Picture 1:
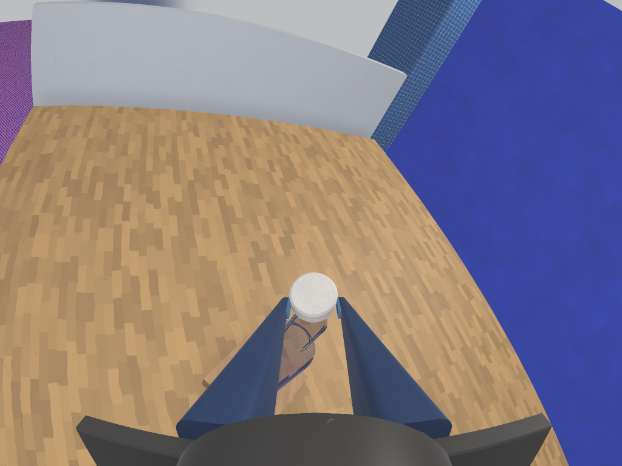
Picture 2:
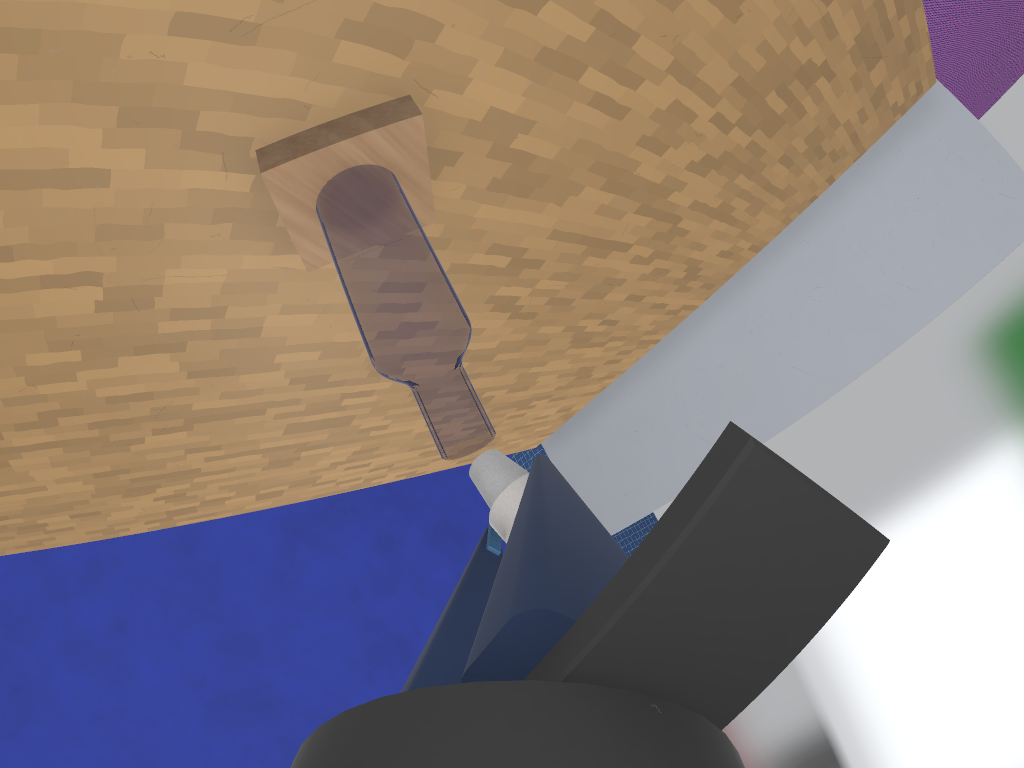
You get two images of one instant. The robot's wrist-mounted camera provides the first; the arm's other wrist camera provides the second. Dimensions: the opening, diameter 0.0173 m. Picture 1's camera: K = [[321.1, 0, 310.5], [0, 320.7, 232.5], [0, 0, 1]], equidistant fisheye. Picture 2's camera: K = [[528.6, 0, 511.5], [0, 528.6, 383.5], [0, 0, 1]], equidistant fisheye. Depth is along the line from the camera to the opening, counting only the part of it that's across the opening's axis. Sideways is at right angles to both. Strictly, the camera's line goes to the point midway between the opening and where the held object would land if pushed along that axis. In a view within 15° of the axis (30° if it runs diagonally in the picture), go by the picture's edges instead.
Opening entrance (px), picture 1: (312, 319)
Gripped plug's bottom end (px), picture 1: (313, 312)
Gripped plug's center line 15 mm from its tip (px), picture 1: (313, 302)
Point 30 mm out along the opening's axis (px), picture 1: (334, 292)
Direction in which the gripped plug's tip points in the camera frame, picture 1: [0.01, 0.55, 0.84]
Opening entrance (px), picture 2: (469, 446)
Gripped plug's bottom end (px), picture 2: (485, 465)
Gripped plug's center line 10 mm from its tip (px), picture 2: (503, 484)
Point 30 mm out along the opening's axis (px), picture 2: (508, 526)
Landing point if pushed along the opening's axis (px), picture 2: (474, 442)
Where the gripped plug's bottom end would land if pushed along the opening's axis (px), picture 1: (307, 319)
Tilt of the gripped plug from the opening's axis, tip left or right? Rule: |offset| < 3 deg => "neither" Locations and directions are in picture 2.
Left
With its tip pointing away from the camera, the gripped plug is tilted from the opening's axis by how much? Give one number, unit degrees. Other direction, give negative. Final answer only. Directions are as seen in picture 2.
21
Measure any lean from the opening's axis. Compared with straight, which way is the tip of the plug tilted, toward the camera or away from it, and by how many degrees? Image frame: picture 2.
Away from the camera, 21°
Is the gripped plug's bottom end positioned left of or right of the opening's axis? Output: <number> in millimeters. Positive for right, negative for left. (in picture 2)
2
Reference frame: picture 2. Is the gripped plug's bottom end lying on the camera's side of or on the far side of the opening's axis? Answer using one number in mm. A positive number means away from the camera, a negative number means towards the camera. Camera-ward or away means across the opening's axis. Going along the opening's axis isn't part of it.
-2
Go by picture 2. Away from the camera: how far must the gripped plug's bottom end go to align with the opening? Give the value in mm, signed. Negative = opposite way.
2
